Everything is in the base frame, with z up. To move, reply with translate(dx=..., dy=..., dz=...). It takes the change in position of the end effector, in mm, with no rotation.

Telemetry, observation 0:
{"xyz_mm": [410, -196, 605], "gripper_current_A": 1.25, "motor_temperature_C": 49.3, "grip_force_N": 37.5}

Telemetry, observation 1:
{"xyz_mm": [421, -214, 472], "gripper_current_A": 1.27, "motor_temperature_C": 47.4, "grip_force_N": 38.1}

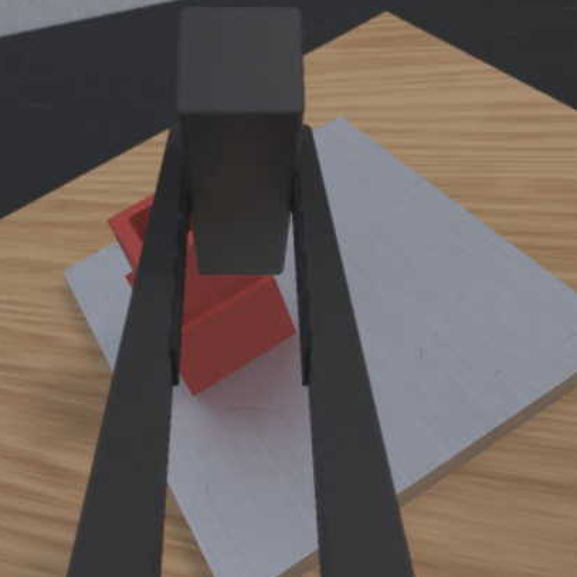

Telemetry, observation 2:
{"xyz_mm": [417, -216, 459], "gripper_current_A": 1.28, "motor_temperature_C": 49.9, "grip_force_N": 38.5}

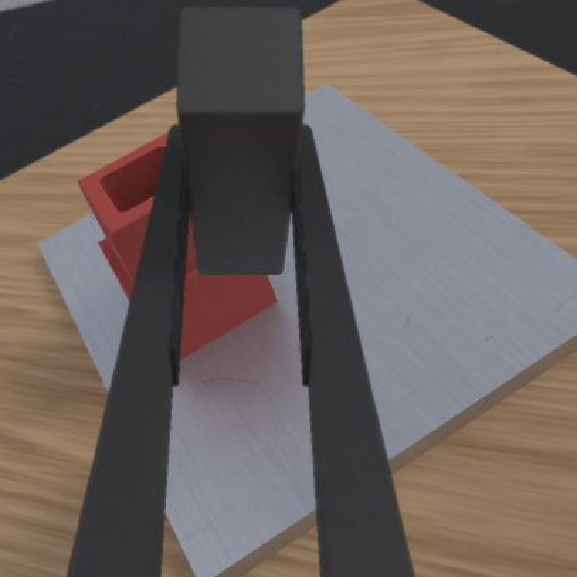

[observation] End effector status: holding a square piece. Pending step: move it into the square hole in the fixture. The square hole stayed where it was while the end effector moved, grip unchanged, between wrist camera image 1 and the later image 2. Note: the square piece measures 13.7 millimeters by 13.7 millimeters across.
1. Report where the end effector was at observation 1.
[421, -214, 472]
